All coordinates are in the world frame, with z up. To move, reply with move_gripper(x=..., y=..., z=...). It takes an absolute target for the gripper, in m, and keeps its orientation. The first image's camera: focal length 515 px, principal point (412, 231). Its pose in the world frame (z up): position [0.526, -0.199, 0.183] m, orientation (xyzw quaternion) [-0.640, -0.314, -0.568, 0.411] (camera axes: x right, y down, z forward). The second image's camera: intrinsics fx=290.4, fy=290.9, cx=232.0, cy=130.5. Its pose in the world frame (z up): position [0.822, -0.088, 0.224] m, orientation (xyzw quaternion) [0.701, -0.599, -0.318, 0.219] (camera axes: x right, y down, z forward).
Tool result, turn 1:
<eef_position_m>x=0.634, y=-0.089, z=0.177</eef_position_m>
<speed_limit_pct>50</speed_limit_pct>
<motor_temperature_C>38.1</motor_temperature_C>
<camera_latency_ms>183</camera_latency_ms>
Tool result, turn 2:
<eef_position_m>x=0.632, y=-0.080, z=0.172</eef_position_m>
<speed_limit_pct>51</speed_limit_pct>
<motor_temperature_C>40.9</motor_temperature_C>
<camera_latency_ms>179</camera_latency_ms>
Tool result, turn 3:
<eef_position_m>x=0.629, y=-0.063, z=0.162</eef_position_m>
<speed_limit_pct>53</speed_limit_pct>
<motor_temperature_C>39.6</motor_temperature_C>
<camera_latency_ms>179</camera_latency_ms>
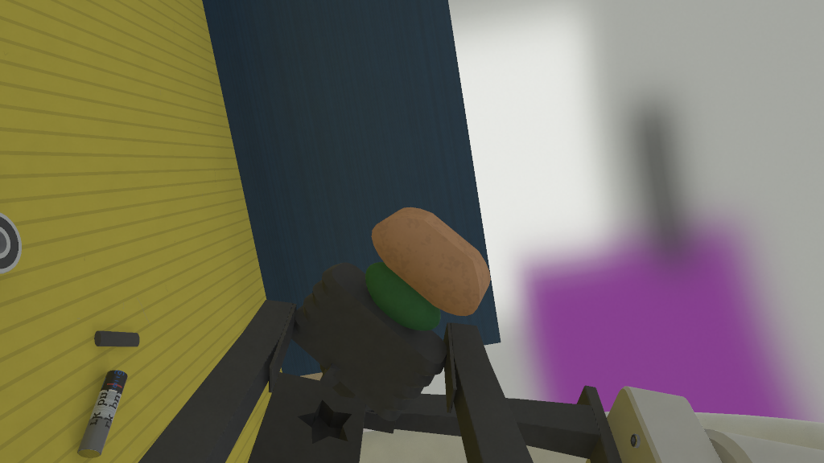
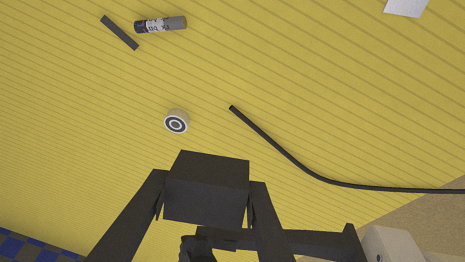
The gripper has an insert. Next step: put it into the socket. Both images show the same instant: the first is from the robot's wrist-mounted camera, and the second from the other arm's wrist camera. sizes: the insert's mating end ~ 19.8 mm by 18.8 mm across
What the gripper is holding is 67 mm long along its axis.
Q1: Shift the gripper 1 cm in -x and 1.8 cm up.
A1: move_gripper(x=0.619, y=-0.063, z=0.180)

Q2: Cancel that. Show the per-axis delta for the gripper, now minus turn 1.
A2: x=-0.005, y=0.026, z=-0.015
